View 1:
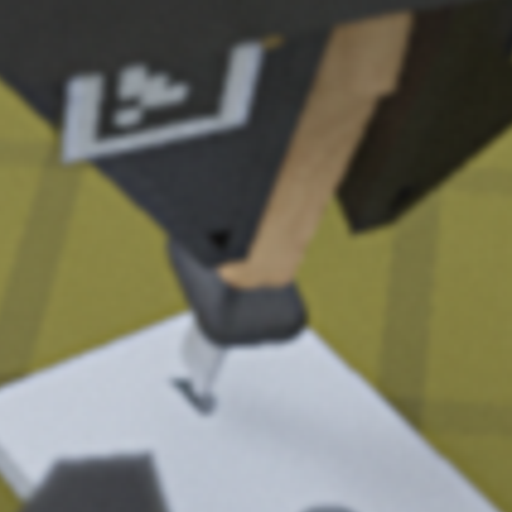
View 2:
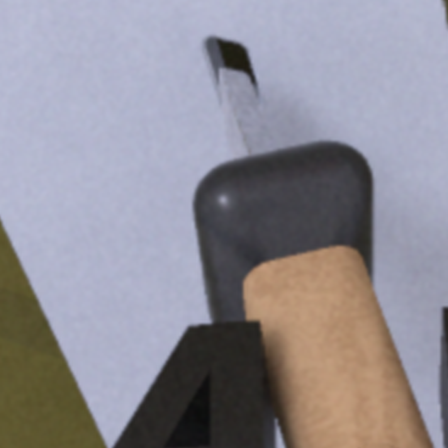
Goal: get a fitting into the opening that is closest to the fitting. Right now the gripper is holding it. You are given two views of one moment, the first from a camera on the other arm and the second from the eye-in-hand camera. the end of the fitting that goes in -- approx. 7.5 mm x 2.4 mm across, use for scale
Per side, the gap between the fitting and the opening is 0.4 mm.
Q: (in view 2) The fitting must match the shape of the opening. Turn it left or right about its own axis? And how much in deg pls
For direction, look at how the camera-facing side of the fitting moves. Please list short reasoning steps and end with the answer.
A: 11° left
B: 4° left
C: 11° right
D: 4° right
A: Across its tip, its midline runs from (221, 102) to (250, 96)
Matched to the opening, that would run from (221, 104) to (250, 94)
So it's rolled about 11° right
=> A
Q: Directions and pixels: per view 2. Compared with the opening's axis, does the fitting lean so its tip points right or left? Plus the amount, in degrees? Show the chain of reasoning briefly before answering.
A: Tip at (236, 99)
30 mm back along its center line: (336, 387)
If it were straight, that would be at (218, 324)
The difference has a component of 125.0 px right
At about 14.69 px/mm, that's 125.0 / 14.69 = 8.5 mm
Its back end leans asin(8.5 / 30) = 16° that way, so its tip points left
=> 16° left
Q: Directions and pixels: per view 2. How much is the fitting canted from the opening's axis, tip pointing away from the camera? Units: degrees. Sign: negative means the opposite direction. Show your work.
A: Tip at (236, 99)
30 mm back along its center line: (336, 387)
If it were straight, that would be at (218, 324)
The difference has a component of 70.5 px away from the camera
At about 11.58 px/mm, that's 70.5 / 11.58 = 6.1 mm
Its back end leans asin(6.1 / 30) = 12° that way, so its tip points toward the camera
=> -12
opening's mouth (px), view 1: (197, 393)
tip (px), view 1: (196, 372)
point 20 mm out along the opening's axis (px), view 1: (189, 260)
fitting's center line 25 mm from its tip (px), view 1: (259, 231)
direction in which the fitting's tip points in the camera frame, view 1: [-0.34, 0.52, 0.78]
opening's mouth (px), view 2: (236, 81)
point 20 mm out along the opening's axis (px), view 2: (225, 215)
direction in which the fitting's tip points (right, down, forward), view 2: [-0.26, -0.81, 0.53]
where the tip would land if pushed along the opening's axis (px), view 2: (237, 80)
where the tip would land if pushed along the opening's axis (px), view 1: (197, 392)
